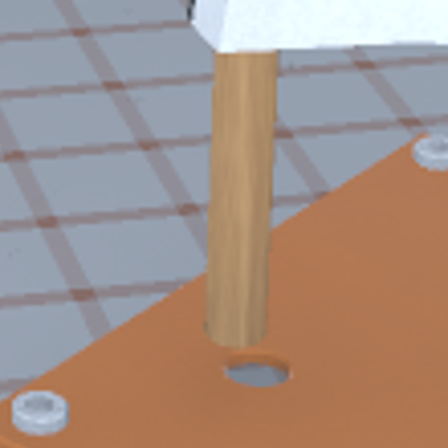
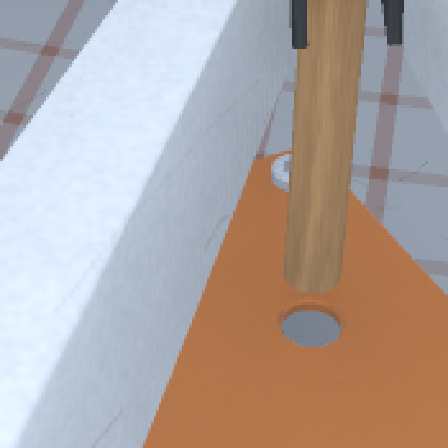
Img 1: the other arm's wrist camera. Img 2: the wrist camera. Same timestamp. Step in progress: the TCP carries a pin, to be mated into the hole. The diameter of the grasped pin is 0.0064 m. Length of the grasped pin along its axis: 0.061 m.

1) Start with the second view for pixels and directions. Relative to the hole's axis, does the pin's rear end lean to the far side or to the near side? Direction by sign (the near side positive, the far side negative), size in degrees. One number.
-1

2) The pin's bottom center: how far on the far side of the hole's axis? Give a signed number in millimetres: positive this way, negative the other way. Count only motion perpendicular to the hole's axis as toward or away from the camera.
+2.9

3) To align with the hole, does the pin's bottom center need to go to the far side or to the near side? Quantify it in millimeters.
2.9 mm to the near side
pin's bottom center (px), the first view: (235, 331)
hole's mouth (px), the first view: (257, 367)
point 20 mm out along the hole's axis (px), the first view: (268, 200)
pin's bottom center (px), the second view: (312, 273)
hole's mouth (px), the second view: (311, 322)
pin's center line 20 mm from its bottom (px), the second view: (323, 135)
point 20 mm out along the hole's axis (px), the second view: (323, 193)
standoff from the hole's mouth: 5.1 mm
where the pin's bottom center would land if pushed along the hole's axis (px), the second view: (309, 303)
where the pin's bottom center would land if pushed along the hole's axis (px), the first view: (232, 372)
